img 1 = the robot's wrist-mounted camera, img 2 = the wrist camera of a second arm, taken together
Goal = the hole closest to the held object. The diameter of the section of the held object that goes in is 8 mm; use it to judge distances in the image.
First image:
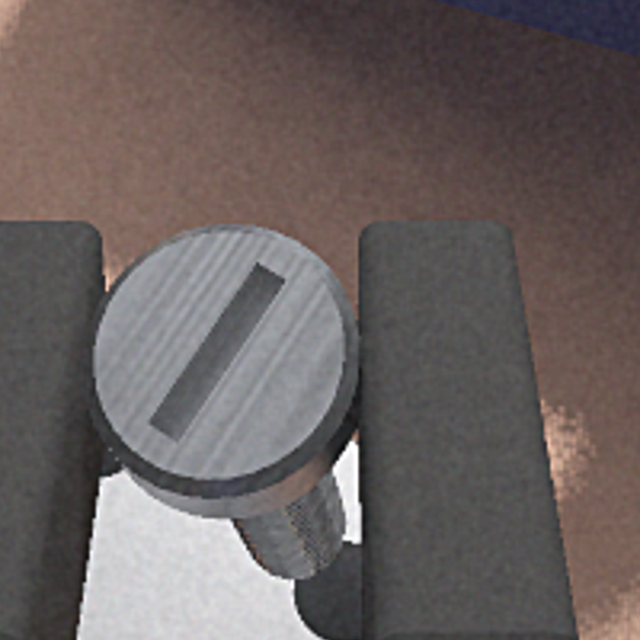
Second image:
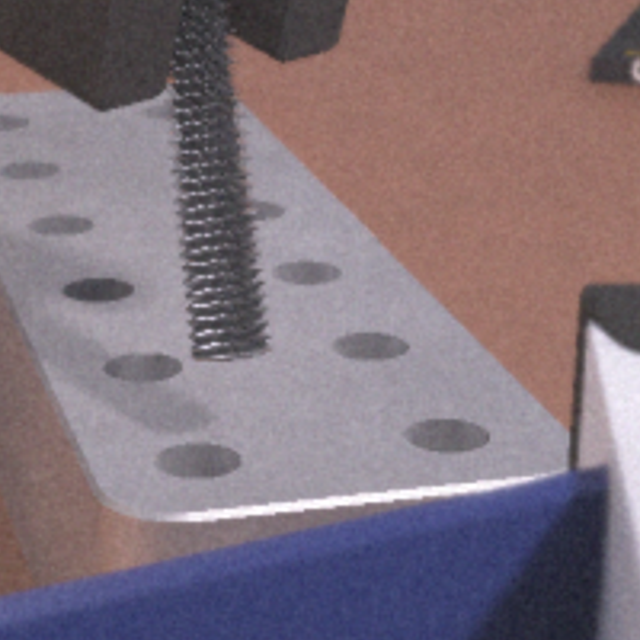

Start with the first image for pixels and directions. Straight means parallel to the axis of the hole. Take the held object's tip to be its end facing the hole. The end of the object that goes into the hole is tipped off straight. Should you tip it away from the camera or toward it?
toward
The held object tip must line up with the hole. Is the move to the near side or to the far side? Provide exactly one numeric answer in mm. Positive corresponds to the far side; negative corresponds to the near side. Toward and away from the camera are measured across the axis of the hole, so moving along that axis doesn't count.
-0.6
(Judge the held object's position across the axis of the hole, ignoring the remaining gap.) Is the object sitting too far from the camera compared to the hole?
Yes
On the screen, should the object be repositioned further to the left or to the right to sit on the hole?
It should be repositioned further to the right.
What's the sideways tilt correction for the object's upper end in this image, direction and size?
Right, 5°
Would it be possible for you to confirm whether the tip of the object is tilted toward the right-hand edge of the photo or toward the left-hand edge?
It is tilted toward the right-hand edge.
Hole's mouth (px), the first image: (346, 592)
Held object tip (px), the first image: (294, 526)
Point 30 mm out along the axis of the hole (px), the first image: (353, 391)
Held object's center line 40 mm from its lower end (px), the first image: (219, 352)
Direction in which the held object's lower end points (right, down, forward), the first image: [0.09, 0.54, 0.84]
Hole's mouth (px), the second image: (197, 460)
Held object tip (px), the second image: (231, 355)
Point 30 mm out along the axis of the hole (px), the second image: (195, 153)
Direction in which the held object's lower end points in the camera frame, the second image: [0.11, 0.98, 0.19]
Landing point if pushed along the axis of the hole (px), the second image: (231, 450)
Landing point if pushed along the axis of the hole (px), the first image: (295, 583)
